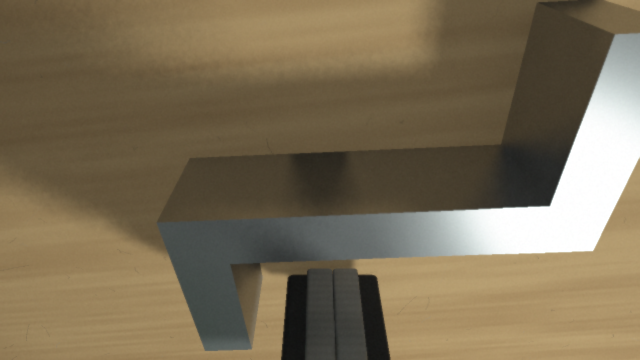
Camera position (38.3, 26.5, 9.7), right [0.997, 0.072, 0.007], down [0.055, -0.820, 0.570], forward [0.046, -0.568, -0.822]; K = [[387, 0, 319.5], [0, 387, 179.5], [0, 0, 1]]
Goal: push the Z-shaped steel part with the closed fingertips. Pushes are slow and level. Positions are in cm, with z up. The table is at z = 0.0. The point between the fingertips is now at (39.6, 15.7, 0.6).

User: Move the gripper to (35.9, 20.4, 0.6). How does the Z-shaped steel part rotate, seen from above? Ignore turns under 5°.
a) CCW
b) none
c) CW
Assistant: c

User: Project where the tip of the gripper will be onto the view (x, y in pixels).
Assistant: (215, 169)
